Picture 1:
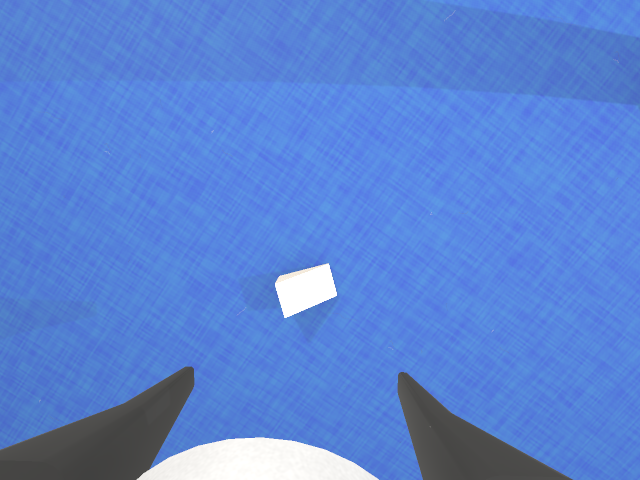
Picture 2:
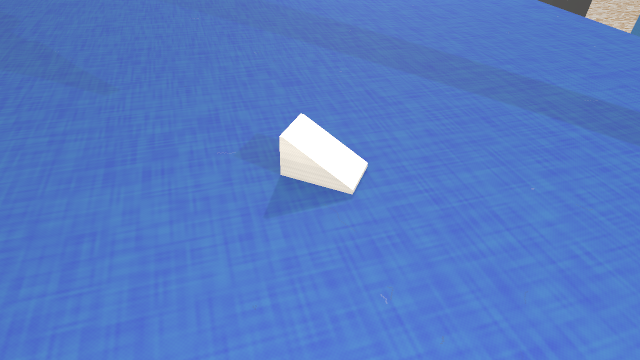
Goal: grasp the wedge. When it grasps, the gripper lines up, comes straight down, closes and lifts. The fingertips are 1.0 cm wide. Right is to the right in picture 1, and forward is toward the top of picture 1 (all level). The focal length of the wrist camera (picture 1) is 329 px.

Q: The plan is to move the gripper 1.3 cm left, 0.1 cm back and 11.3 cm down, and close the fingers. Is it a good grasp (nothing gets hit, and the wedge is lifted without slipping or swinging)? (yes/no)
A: no
